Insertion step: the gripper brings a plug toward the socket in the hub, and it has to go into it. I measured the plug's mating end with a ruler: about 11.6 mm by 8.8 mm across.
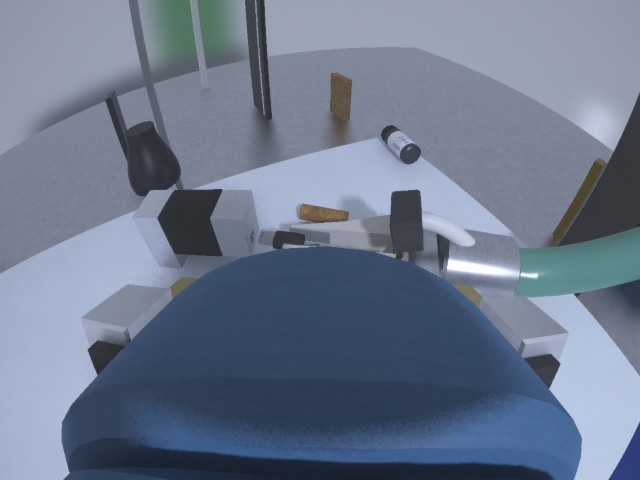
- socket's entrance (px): (252, 236)
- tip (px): (260, 237)
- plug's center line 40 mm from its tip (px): (301, 243)
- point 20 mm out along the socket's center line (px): (272, 236)
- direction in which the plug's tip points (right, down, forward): [-0.98, -0.14, 0.12]
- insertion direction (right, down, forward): [-1.00, -0.03, 0.01]
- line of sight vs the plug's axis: 70°
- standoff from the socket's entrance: 8 mm
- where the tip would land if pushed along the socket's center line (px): (251, 236)
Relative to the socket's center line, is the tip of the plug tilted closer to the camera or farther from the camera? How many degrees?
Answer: farther, 7°
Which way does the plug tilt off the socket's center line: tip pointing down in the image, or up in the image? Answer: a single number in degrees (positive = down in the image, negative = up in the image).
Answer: -6
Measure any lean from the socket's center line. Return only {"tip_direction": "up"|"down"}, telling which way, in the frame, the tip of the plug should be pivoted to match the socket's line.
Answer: {"tip_direction": "down"}
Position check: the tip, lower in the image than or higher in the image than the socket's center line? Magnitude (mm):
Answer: lower, 1 mm
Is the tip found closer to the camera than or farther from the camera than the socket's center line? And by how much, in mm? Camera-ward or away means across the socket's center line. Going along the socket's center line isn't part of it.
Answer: Unclear from this view: probably between 15 mm closer and 1 mm farther. I'd look again from closer, or from another side.
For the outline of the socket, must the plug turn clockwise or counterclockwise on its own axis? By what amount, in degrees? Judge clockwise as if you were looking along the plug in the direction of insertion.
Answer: Unclear from this view: probably between 22° clockwise and 15° counterclockwise. I'd look again from closer, or from another side.
